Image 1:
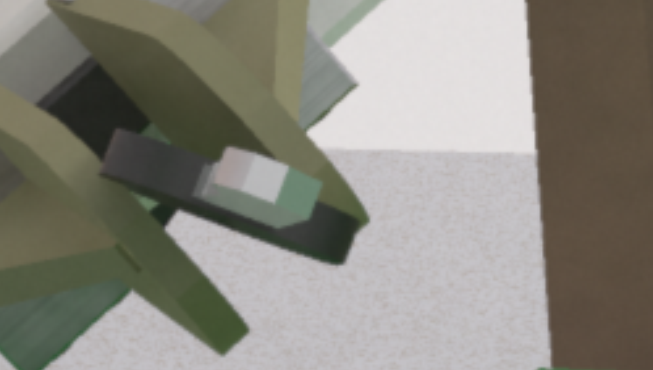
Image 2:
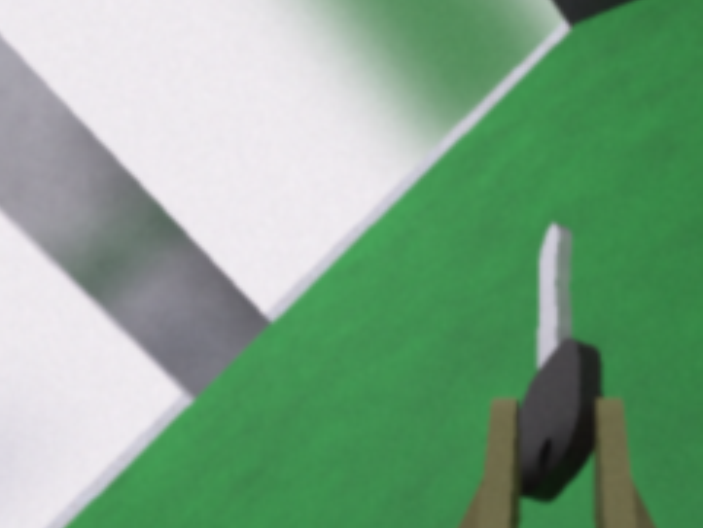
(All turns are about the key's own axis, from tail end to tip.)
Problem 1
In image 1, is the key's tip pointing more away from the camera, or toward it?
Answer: toward
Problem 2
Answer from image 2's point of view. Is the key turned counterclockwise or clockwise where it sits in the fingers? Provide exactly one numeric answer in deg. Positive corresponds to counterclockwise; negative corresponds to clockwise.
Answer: -26.7
